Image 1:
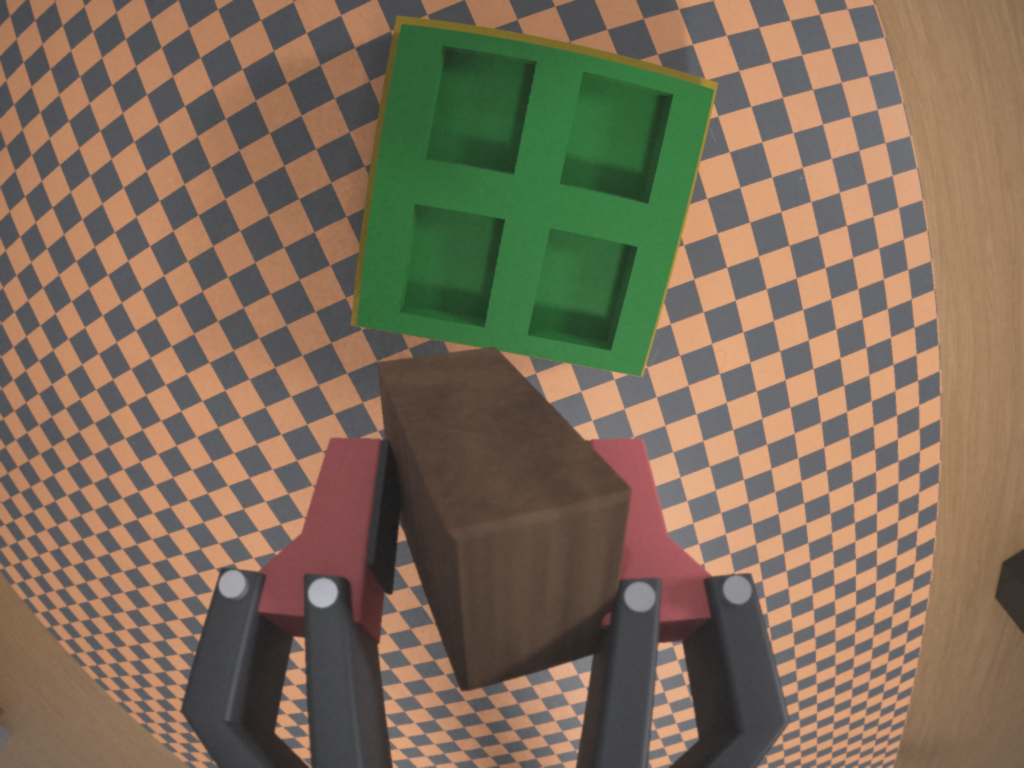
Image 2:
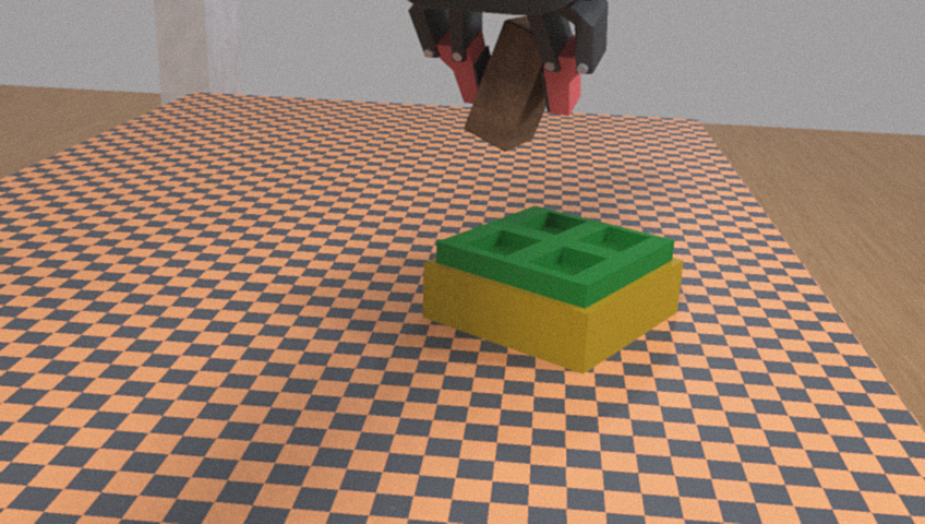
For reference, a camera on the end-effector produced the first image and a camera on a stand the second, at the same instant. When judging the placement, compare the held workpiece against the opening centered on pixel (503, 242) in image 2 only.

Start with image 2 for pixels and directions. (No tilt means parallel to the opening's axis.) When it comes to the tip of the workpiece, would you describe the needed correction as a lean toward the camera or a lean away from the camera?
Toward
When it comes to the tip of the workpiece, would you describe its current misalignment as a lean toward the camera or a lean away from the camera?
Away
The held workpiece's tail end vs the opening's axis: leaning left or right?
Right
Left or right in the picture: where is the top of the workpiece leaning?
Right
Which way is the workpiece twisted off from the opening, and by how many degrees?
Counterclockwise, 11°
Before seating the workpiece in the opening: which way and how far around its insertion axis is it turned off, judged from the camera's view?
counterclockwise 11°
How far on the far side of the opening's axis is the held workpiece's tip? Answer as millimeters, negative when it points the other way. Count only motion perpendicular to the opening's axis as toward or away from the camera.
-19.3
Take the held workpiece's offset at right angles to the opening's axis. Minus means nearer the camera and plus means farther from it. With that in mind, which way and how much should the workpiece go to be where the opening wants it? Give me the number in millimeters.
+19.3 mm
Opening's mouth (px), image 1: (450, 266)
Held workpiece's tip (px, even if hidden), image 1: (440, 421)
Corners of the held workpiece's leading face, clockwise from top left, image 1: (381, 364), (489, 349), (491, 470), (394, 488)
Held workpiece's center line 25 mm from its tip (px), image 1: (474, 484)
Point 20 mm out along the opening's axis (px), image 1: (443, 282)
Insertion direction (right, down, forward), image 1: [0.00, -0.40, 0.92]
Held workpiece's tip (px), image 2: (498, 135)
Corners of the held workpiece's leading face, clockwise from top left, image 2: (465, 130), (492, 119), (529, 140), (504, 152)
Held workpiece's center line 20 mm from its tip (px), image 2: (513, 98)
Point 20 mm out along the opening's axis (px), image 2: (505, 206)
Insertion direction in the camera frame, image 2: [-0.04, 0.94, 0.34]
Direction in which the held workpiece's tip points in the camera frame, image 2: [-0.34, 0.82, 0.47]
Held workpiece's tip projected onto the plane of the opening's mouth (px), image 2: (492, 254)
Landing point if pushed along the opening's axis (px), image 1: (462, 329)
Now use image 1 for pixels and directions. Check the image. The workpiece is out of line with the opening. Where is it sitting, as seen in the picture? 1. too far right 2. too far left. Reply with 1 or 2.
1
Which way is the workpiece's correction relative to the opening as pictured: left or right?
Left
